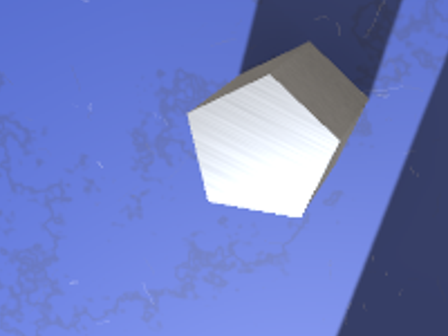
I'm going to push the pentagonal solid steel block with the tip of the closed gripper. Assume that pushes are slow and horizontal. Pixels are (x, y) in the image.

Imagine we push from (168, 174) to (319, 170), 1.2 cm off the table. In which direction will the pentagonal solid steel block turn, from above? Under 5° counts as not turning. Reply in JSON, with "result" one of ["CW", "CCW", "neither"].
{"result": "CCW"}
